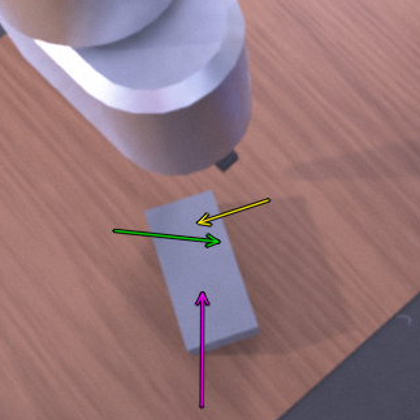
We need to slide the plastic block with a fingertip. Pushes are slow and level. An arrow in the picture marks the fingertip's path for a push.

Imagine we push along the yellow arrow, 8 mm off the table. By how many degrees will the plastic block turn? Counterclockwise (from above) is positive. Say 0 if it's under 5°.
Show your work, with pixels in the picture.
The push goes from (268, 200) to (198, 222).
In the picture, it goes mostly left.
The center of mass is at (202, 272).
The push's line passes above the center of mass.
Pushing left, above the center of mass, turns it counterclockwise.
Answer: 17
